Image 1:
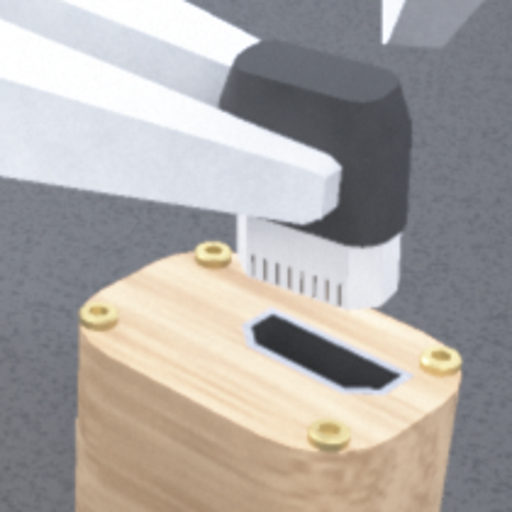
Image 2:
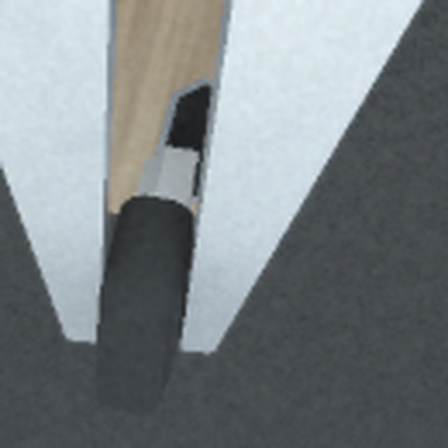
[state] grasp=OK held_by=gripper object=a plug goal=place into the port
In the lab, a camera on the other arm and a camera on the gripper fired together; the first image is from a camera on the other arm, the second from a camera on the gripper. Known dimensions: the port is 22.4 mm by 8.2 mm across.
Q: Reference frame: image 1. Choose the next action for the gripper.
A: Swing the plug's rear end 4° right and 5° away from the camera, pivoting on its leading end. Roll it 8° clockwise, as seen from its rear end. Move the plug 2 mm right and 3 mm away from the camera. Then push it straight in.
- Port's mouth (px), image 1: (317, 354)
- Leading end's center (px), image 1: (310, 280)
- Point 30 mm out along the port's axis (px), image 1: (338, 159)
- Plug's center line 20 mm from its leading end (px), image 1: (313, 149)
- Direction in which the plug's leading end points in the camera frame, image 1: [0.07, 0.80, 0.60]
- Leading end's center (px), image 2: (166, 202)
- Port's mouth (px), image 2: (193, 141)
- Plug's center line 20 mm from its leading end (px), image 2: (143, 305)
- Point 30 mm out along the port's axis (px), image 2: (181, 295)
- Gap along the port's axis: 13 mm
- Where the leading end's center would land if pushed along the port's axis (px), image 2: (172, 136)
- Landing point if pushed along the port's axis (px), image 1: (302, 363)
